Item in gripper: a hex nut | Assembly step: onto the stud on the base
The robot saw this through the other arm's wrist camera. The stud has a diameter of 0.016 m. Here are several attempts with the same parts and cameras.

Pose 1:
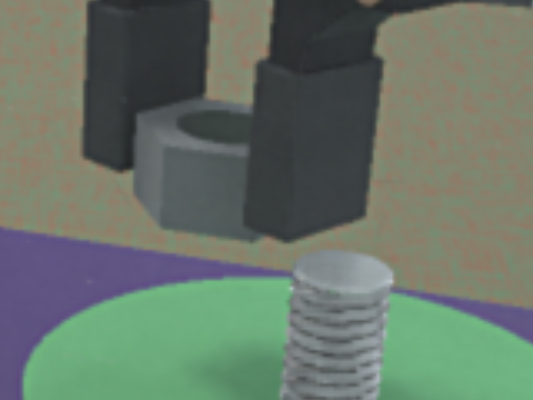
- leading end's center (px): (222, 208)

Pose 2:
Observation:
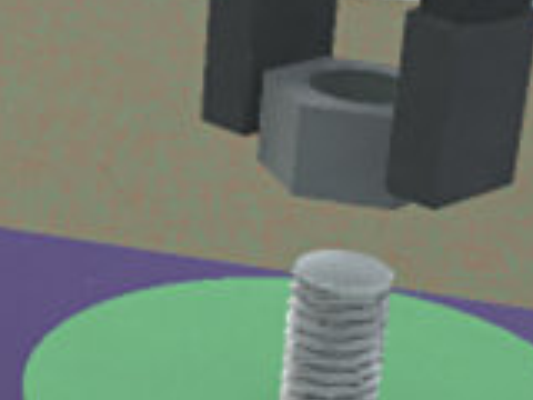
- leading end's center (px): (353, 175)

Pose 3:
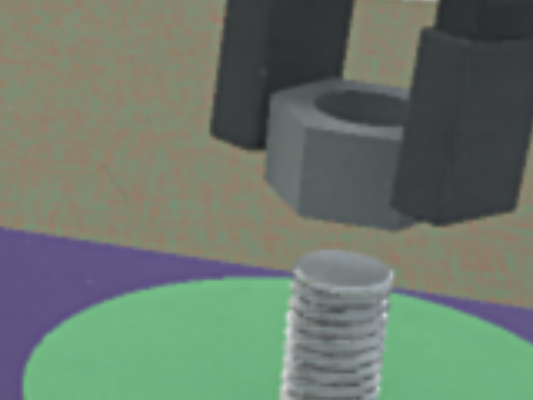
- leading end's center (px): (359, 196)

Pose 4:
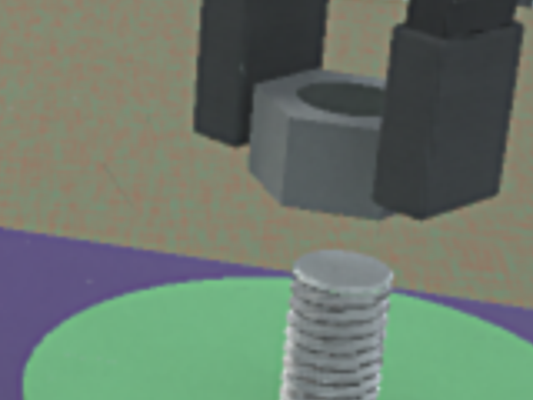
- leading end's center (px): (342, 186)

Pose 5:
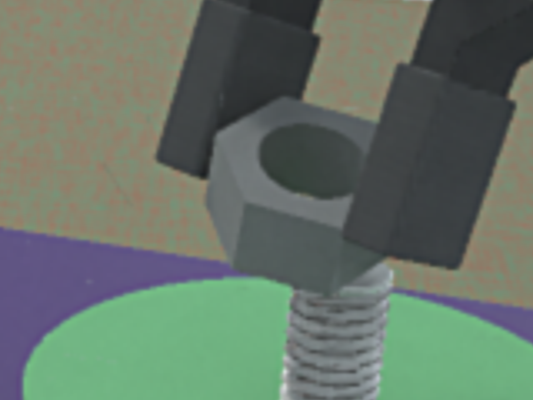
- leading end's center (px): (298, 230)
